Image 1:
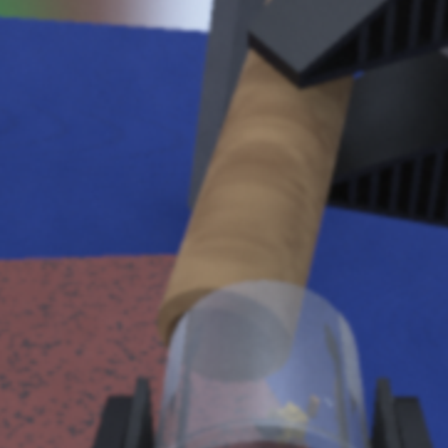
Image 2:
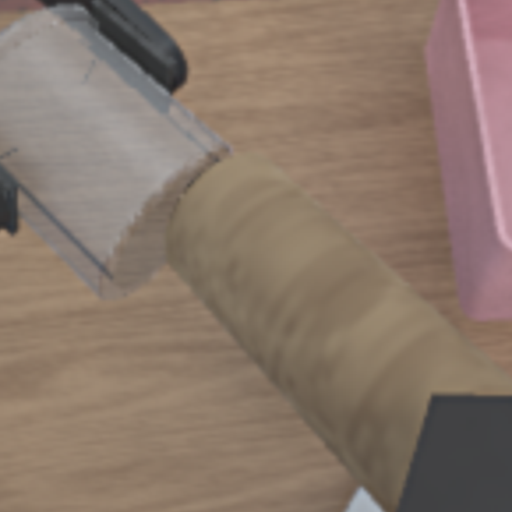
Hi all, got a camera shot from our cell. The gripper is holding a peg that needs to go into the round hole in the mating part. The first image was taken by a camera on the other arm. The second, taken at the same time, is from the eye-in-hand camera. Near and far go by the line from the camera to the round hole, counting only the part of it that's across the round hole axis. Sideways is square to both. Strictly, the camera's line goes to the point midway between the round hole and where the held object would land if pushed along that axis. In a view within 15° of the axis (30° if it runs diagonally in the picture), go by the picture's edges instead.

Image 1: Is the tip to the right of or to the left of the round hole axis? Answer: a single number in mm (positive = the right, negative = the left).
-6.6

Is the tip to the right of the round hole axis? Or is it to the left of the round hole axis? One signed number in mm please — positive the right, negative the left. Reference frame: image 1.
-6.6

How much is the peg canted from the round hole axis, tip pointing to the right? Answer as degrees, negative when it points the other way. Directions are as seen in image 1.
-10

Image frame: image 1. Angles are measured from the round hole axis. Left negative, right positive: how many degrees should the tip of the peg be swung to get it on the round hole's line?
10°

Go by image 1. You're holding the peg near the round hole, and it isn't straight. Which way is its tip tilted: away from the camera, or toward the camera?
away

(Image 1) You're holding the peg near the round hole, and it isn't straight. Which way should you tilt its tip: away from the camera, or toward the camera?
toward

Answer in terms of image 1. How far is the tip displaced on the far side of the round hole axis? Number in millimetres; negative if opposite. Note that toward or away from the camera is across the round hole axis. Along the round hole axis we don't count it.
-0.5

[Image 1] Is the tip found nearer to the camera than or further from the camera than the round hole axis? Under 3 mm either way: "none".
none

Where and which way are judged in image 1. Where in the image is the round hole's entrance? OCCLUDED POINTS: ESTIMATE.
[262, 362]

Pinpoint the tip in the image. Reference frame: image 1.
[220, 347]

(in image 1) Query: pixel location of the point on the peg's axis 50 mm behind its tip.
[279, 143]

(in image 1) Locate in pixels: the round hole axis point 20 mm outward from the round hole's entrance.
[263, 297]

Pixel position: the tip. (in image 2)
[216, 206]

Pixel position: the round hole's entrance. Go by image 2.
[171, 223]

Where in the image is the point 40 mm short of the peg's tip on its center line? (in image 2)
[388, 381]

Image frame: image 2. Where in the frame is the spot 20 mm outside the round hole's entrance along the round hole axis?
[265, 311]

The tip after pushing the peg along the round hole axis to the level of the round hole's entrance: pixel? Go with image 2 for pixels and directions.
[201, 193]

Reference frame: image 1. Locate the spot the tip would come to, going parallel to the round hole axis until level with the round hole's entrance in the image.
[219, 358]

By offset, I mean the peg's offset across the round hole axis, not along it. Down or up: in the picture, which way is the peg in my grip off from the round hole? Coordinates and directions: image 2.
up

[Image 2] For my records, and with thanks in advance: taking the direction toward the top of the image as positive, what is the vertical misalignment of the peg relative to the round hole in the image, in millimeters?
+6.3 mm
